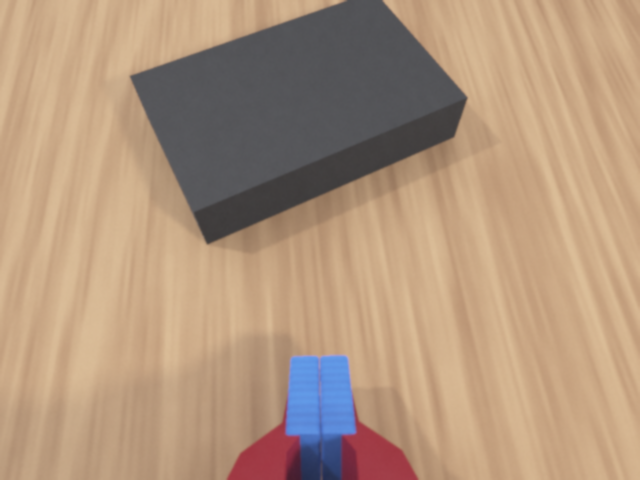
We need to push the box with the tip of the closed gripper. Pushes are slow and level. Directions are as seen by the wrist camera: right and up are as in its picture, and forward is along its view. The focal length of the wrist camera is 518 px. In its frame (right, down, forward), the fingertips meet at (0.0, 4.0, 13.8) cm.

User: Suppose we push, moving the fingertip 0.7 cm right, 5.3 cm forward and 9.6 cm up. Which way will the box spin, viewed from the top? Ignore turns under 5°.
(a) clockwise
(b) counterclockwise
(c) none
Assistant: b

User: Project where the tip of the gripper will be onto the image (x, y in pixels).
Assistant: (339, 87)

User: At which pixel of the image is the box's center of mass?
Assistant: (297, 107)

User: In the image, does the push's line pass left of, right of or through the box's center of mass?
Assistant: Right of it

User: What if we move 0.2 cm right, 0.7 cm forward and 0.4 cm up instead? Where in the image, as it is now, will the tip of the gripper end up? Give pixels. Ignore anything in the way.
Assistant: (328, 368)

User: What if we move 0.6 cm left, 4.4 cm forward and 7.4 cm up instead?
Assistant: (303, 143)
